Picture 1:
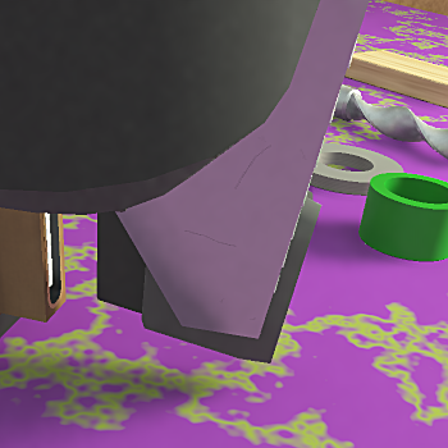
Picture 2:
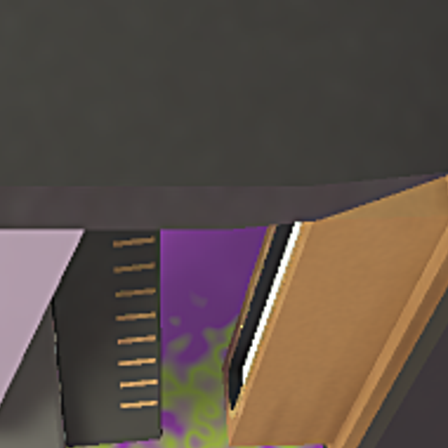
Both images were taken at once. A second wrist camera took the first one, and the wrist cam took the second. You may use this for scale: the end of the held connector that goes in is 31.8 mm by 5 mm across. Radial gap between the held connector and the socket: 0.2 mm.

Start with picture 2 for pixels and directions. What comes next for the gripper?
Tilt the held connector's rear end 5° toward the top of the picture and 5° nearer to the camera, pivoting on its leading end. Twist it 16° clockwise, as seen from its rear end. Then guide it straight in.
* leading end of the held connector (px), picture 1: (101, 230)
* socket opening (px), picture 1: (51, 220)
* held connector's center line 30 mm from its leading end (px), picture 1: (262, 282)
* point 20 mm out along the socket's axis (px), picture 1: (158, 242)
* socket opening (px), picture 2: (260, 305)
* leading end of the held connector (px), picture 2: (159, 307)
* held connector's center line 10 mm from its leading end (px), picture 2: (51, 319)
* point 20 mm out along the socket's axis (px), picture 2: (45, 311)
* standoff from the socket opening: 0.9 cm
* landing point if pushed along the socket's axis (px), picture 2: (260, 304)
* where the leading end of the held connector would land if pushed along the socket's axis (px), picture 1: (51, 220)

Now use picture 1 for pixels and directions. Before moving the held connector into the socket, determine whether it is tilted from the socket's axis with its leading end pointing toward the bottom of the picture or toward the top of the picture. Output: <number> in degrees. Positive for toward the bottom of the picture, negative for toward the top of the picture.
-6

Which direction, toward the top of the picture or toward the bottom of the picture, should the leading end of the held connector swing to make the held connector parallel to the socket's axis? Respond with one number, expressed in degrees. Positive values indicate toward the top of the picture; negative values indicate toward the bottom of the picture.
-6

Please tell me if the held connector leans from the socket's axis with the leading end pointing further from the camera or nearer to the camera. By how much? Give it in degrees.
nearer, 3°

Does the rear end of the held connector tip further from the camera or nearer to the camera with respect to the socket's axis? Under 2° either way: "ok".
further

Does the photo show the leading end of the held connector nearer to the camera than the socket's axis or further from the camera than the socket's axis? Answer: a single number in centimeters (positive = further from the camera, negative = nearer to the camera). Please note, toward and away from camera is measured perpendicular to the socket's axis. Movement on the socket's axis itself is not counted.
0.0
